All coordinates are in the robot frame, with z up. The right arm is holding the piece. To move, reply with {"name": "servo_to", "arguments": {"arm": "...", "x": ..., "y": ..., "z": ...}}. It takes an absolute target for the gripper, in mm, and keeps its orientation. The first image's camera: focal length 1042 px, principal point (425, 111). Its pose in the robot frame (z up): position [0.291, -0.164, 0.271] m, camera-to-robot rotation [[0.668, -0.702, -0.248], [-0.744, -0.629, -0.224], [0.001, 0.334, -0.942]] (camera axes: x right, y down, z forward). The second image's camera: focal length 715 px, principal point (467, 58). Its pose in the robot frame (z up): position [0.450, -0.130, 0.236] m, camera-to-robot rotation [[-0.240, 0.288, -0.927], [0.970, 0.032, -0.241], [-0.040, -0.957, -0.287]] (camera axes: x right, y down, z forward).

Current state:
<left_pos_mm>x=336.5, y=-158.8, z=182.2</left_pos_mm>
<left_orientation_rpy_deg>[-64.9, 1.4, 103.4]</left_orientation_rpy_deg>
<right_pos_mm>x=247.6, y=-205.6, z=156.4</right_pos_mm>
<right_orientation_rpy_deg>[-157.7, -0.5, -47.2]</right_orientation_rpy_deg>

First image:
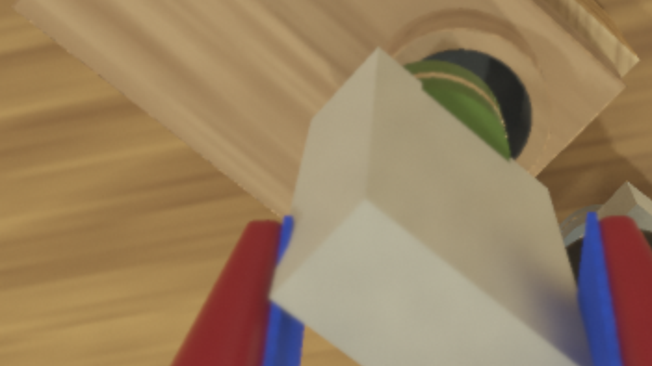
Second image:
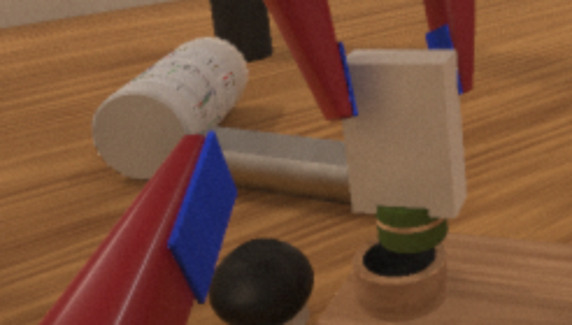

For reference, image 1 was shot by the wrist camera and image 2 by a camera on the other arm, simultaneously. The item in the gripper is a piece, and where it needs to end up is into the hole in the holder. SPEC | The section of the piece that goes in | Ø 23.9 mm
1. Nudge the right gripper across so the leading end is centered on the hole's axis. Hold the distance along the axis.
{"name": "servo_to", "arguments": {"arm": "right", "x": 250.2, "y": -210.2, "z": 156.4}}
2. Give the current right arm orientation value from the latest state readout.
[-157.7, -0.5, -47.2]
